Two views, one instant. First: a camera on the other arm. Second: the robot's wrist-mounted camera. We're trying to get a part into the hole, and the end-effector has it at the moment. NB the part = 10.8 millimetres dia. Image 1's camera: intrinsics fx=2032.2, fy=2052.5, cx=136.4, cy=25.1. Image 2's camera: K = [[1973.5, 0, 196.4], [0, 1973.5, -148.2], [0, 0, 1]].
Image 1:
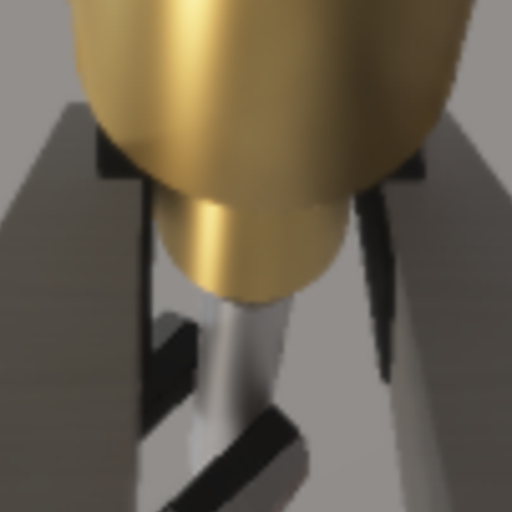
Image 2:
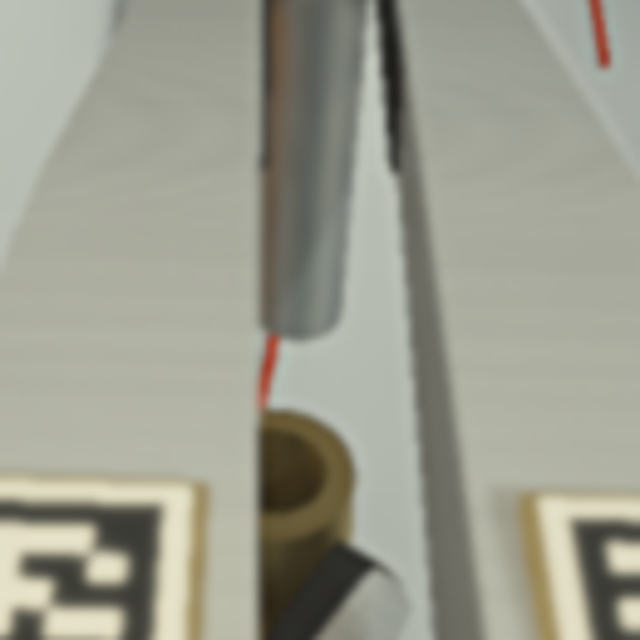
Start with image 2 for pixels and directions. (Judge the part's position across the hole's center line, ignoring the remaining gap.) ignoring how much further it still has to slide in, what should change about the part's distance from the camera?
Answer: make it closer
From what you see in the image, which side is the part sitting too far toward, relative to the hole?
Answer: The right
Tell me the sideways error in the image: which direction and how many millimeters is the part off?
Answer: Right, 2.3 mm
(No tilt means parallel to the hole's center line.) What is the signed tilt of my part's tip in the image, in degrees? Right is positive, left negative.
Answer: -2.0°
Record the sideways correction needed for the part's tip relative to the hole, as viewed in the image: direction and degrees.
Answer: Right, 2.0°
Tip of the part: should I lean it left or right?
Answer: Right.
